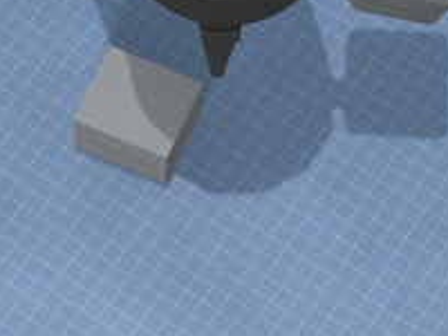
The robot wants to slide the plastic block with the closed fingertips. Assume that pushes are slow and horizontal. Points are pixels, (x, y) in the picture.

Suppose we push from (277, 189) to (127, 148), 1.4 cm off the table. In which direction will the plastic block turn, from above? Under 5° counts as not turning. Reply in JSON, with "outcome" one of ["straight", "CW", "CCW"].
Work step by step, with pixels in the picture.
In the picture, it goes mostly left.
The center of mass is at (138, 115).
The push's line passes below the center of mass.
Pushing left, below the center of mass, turns it clockwise.
Answer: {"outcome": "CW"}
